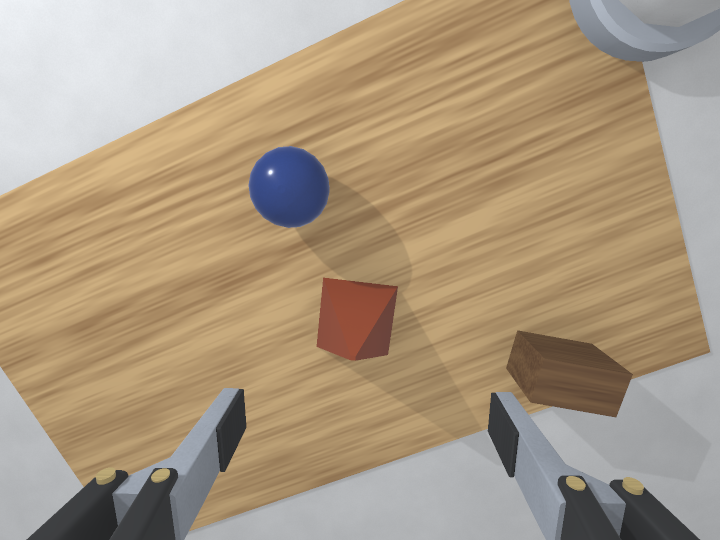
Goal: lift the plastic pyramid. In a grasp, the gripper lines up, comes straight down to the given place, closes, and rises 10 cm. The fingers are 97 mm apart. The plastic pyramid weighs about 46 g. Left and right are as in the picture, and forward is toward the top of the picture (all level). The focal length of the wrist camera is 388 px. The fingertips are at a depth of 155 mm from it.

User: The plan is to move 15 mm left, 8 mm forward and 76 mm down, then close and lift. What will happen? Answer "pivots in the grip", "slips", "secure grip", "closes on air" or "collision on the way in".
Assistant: secure grip

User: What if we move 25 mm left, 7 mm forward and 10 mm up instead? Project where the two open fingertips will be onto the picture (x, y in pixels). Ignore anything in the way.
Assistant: (169, 405) and (430, 409)

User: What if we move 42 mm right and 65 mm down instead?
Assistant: (354, 341) and (529, 343)

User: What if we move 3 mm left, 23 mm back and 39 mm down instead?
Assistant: (266, 404) and (456, 406)

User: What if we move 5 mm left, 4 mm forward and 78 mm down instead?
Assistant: (277, 325) and (441, 327)
